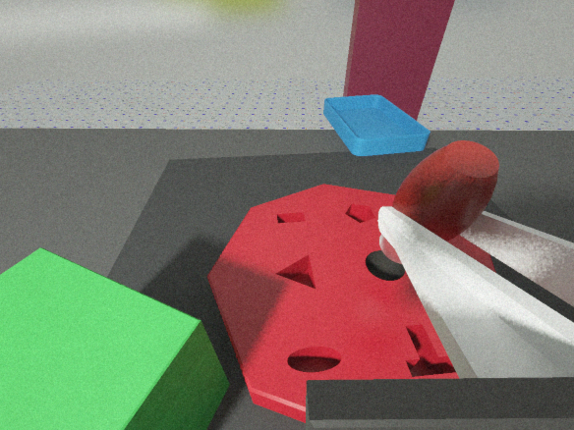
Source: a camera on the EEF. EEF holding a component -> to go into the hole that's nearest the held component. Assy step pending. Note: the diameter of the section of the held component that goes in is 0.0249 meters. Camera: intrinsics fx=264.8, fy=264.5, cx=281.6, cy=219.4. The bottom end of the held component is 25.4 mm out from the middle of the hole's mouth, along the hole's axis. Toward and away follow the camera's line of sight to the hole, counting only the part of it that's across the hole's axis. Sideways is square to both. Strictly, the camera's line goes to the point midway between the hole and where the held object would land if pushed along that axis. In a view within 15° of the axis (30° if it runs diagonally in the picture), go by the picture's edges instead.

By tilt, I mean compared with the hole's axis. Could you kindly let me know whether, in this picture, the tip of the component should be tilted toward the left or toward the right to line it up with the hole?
The tip should be tilted toward the right.
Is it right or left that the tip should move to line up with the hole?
left
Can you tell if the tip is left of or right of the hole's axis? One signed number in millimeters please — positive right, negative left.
+4.1
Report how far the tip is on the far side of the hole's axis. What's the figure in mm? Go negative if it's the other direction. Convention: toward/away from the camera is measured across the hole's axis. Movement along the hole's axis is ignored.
-4.1
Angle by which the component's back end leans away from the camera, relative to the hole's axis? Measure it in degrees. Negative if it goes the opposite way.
-15
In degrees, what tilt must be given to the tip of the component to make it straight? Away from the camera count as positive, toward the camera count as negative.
-15°
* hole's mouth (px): (385, 264)
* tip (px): (400, 245)
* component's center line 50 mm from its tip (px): (440, 195)
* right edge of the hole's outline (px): (404, 272)
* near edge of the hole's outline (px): (379, 278)
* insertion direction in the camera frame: [0.02, 0.75, 0.66]
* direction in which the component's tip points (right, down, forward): [0.03, 0.52, 0.86]
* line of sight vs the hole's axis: 43 degrees
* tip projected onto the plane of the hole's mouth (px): (389, 271)
